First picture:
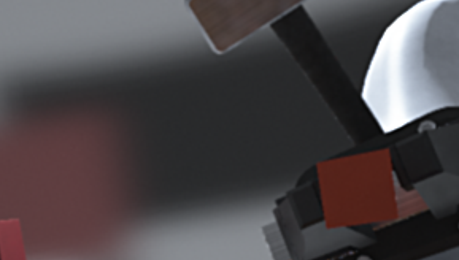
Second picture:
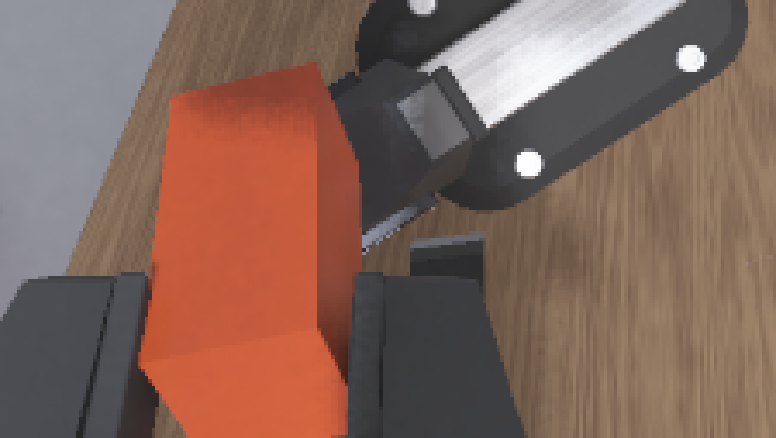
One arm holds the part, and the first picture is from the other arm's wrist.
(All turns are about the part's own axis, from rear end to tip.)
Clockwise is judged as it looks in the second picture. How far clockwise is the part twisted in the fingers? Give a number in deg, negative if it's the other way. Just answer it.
-14

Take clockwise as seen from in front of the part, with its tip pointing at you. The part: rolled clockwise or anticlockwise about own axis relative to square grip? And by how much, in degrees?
clockwise, 14°

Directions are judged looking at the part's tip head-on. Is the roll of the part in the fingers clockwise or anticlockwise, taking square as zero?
clockwise
